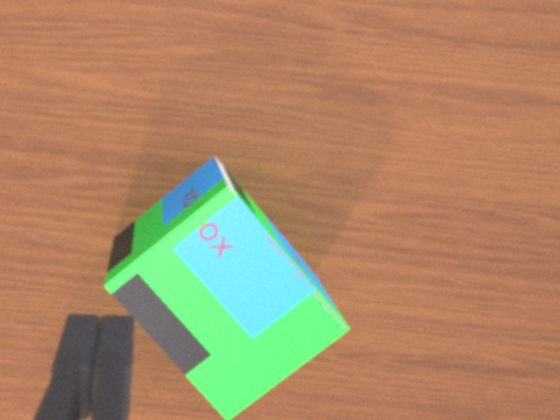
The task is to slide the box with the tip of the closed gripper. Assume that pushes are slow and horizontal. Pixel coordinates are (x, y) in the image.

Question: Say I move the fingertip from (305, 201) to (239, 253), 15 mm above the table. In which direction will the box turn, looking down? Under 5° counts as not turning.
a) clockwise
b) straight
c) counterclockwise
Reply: b
